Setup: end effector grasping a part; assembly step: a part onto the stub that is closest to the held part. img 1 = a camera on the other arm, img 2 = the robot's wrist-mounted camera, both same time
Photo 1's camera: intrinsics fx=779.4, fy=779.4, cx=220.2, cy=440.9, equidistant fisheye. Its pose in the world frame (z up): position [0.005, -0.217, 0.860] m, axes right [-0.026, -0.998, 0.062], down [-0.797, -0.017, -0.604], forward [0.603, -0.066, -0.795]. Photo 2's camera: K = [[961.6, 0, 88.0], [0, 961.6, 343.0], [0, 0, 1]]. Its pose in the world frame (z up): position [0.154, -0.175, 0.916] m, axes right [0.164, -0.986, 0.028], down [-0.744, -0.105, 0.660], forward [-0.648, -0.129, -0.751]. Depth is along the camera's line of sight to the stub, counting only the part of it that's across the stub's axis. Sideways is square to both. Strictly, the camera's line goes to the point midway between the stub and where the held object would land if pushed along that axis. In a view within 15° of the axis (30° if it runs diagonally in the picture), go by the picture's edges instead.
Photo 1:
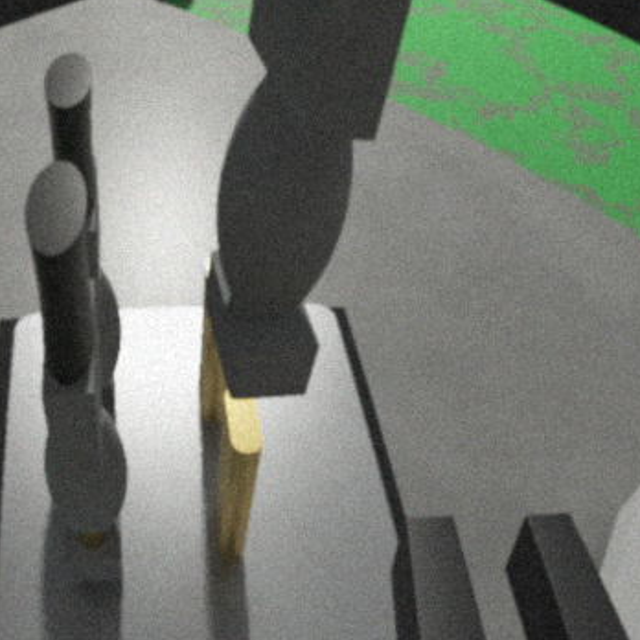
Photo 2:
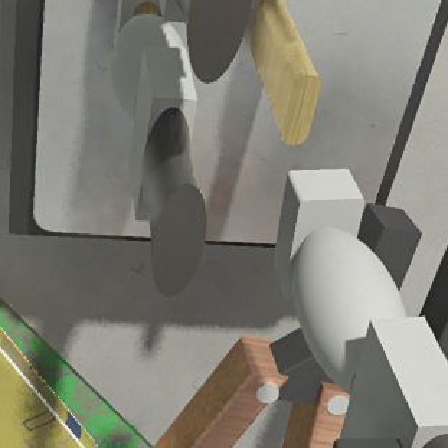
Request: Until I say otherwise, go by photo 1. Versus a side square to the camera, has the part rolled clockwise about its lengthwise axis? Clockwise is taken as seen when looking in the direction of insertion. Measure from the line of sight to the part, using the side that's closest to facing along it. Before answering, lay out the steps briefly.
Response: Across its leading end, its midline runs from (215, 347) to (289, 343)
Square to the camera, that would run from (215, 337) to (290, 352)
So it's rolled about 21° counterclockwise
Answer: No

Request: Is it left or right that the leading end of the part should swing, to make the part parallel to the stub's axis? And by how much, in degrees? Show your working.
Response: Leading end at (252, 345)
30 mm back along its center line: (292, 145)
If it were straight, that would be at (279, 144)
The difference has a component of 13.5 px right
At about 9.74 px/mm, that's 13.5 / 9.74 = 1.4 mm
Its rear end leans asin(1.4 / 30) = 3° that way, so its leading end points left
Answer: 3° right

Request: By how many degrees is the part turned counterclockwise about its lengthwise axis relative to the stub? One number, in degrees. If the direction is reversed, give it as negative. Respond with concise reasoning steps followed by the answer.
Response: Across its leading end, its midline runs from (215, 347) to (289, 343)
Matched to the stub, that would run from (215, 345) to (289, 345)
So it's rolled about 5° counterclockwise
Answer: 5

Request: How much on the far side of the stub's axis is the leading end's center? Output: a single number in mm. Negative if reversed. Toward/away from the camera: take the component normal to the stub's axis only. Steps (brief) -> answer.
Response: Photo 1: leading end at (252, 345), stub at (243, 418)
Photo 2: leading end at (309, 218), stub at (300, 110)
Let g be the gap along the axis, d the offset away from photo 1's camera, and s the offset to the right in photo 1
s ≈ -0.1 mm
In photo 1 it looks 9.5 mm out along the axis: 0.63 g + 0.77 d = 9.5
In photo 2 it looks 16.1 mm out along the axis: 0.51 g - 0.61 d + 0.61 s = 16.1
Solving: g = 23.5 mm, d = -6.9 mm
Answer: -6.9
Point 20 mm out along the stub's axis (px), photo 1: (255, 327)
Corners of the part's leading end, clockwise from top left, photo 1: (203, 298), (272, 295), (307, 396), (229, 402)
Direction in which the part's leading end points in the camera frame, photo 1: [-0.11, 0.60, 0.79]
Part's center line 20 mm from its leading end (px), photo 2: (343, 297)
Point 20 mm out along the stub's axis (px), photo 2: (325, 171)
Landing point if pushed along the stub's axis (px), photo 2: (283, 144)
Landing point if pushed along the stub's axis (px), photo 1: (238, 453)

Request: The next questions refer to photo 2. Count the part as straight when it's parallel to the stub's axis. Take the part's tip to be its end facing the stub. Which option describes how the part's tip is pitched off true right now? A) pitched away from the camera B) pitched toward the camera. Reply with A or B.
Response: B
